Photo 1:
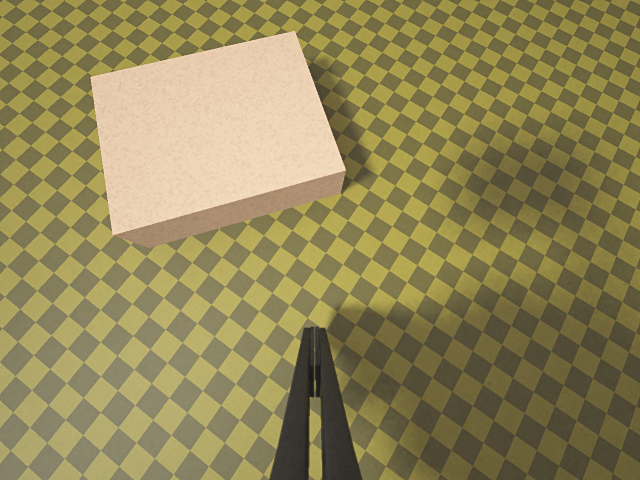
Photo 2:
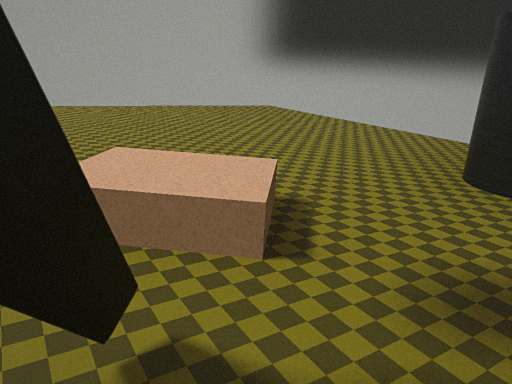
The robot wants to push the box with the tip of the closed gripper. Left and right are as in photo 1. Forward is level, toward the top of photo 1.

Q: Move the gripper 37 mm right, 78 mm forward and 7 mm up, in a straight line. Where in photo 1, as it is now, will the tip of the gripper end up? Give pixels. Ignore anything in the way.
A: [407, 137]

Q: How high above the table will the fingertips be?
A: 19 mm

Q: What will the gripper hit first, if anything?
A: Nothing
